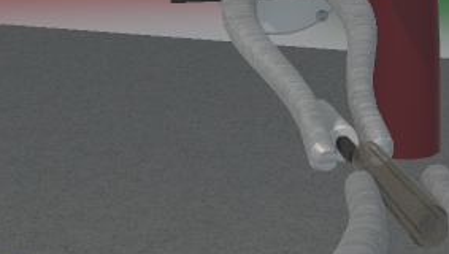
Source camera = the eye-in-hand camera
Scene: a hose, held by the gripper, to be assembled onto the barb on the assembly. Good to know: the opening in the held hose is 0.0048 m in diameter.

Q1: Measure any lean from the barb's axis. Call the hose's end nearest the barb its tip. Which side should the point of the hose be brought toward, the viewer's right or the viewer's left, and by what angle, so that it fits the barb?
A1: The viewer's right, 3°
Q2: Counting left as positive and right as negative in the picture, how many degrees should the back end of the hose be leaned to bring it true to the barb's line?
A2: 3°
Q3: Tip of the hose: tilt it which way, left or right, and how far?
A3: 3° to the right
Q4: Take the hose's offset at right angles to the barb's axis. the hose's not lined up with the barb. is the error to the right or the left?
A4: to the right
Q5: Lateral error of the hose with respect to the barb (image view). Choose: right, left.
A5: Right
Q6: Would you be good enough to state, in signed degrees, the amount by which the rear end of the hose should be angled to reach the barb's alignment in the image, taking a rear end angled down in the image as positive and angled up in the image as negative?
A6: -3°
